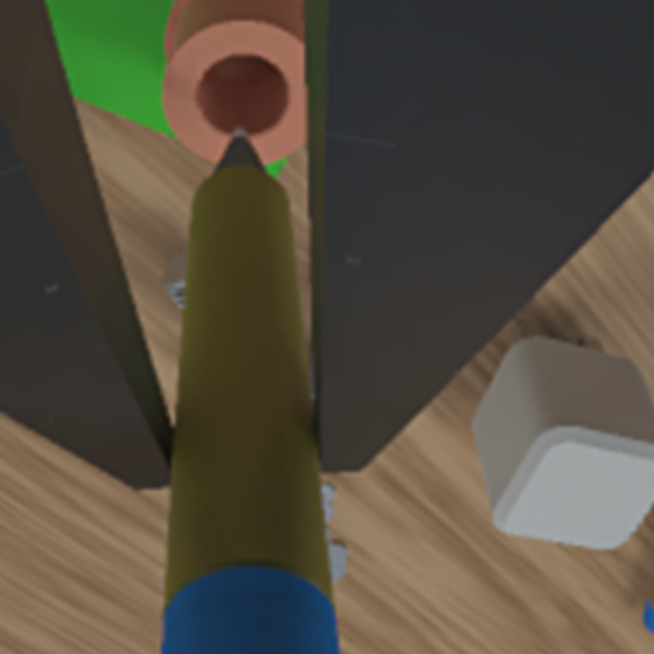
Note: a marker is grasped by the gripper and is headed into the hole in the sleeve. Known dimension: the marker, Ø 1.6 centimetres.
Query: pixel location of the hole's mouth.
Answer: [243, 96]
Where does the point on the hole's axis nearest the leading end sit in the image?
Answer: [242, 120]
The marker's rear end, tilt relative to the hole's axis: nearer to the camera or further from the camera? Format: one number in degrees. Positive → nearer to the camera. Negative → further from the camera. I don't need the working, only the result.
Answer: 4.6
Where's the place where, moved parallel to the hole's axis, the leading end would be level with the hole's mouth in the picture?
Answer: [241, 106]
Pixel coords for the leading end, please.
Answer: [239, 130]
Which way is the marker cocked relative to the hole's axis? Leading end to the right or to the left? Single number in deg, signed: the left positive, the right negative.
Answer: 1.2
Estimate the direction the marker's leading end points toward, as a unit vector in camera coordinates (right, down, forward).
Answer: [-0.06, -0.63, 0.78]
